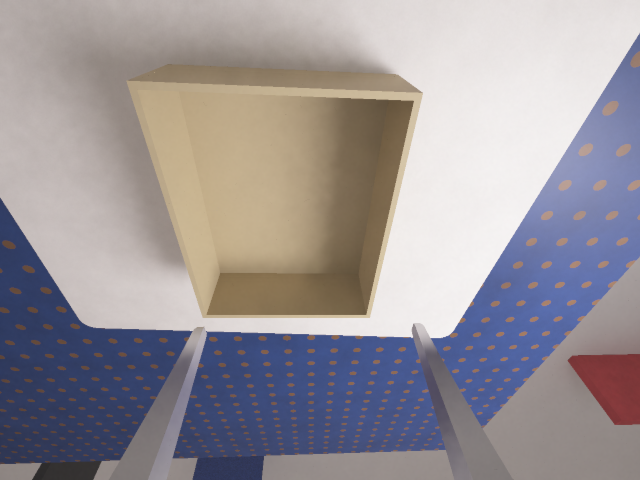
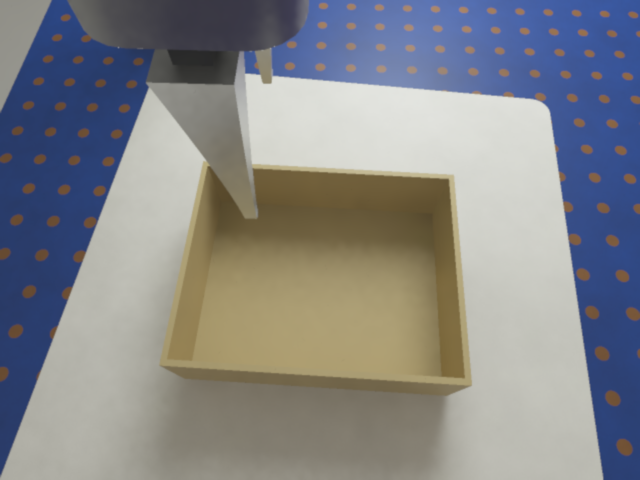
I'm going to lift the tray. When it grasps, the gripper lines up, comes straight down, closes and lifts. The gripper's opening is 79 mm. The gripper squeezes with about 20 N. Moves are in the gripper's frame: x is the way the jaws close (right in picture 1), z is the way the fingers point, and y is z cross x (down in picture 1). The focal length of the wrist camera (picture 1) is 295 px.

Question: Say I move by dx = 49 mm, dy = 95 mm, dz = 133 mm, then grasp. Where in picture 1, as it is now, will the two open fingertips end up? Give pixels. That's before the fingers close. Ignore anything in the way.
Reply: (320, 267) and (403, 266)

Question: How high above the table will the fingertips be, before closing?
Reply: 25 mm

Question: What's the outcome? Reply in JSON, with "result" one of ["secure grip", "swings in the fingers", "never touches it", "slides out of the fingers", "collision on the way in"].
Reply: {"result": "secure grip"}

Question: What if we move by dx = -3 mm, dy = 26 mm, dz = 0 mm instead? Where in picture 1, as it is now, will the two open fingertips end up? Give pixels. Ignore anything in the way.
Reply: (212, 366) and (393, 362)

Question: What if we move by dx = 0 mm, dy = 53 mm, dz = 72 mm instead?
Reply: (251, 285) and (367, 284)

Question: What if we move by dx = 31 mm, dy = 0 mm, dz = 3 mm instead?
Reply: (289, 323) and (488, 319)

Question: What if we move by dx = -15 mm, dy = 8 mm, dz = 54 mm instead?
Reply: (207, 253) and (354, 252)

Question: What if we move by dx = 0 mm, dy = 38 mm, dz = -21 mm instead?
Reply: (212, 431) and (407, 425)

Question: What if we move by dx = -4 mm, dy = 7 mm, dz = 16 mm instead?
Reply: (208, 308) and (389, 305)

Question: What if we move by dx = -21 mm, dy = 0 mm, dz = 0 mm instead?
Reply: (149, 331) and (359, 327)

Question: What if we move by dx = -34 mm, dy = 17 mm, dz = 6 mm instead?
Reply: (138, 343) and (323, 340)
